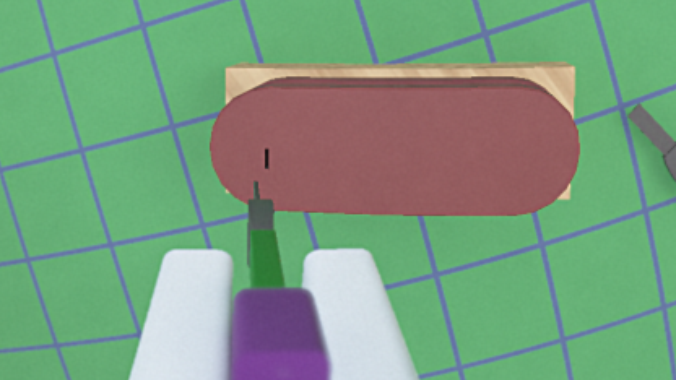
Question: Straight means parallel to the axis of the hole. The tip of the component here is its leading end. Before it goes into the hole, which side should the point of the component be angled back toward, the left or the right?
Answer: It should be angled back toward the right.

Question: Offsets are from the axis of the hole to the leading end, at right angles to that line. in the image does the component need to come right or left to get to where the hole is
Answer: left

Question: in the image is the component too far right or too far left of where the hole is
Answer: too far right

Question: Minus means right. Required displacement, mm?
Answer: 4.2 mm
